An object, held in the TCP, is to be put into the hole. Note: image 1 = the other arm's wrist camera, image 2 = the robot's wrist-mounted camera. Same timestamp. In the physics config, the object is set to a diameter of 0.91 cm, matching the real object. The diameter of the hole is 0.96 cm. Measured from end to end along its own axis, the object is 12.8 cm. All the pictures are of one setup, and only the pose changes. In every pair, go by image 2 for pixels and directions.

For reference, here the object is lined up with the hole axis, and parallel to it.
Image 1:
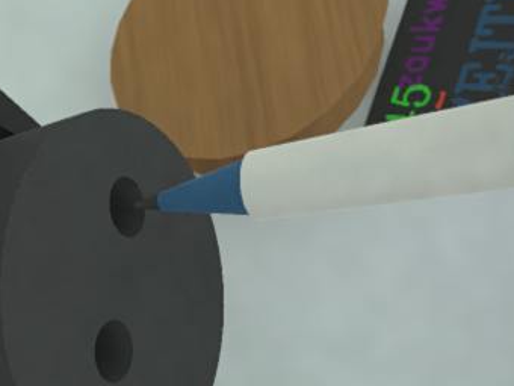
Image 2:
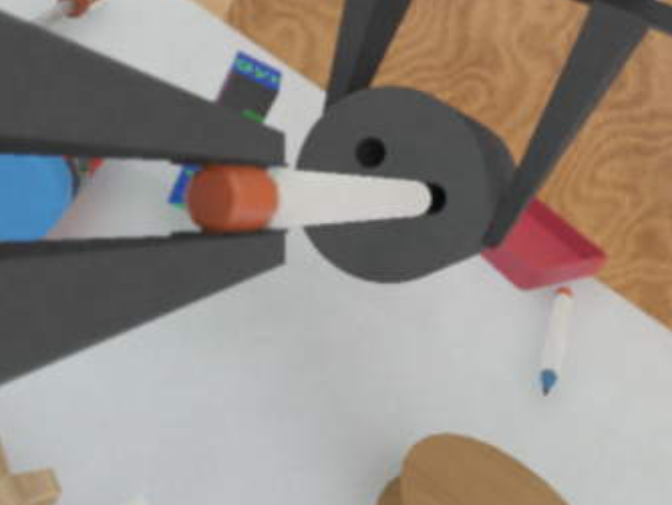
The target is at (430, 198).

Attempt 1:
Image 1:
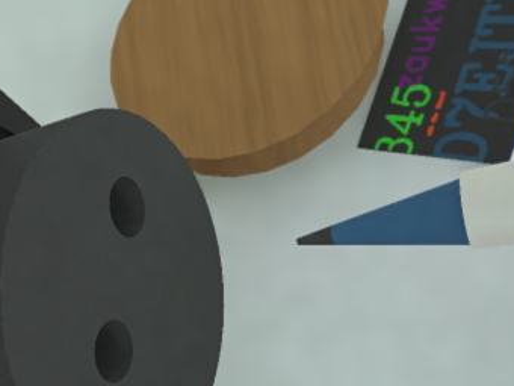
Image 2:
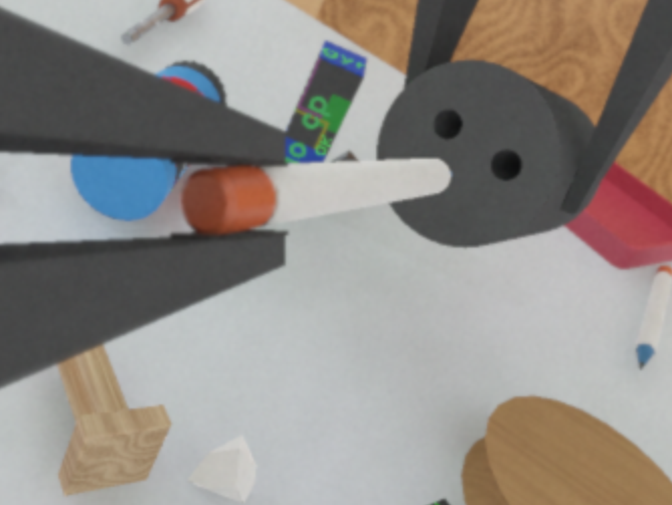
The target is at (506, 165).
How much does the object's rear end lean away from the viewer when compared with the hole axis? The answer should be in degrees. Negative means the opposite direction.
-5
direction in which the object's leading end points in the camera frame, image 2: [0.45, -0.06, 0.89]
